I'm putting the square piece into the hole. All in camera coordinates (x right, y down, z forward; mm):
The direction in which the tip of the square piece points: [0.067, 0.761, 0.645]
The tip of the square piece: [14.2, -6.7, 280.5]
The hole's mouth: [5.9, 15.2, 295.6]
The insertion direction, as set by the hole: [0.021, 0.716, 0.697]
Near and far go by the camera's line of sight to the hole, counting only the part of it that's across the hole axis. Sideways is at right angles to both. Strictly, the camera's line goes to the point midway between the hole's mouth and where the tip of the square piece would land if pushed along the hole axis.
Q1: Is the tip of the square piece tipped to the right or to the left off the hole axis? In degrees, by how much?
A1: right, 2.7 deg
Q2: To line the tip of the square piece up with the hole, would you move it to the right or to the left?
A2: left
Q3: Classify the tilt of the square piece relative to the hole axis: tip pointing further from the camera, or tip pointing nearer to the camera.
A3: nearer
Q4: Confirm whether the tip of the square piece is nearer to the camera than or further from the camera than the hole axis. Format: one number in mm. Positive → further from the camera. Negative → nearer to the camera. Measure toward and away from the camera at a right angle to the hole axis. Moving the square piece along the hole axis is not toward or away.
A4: 4.8
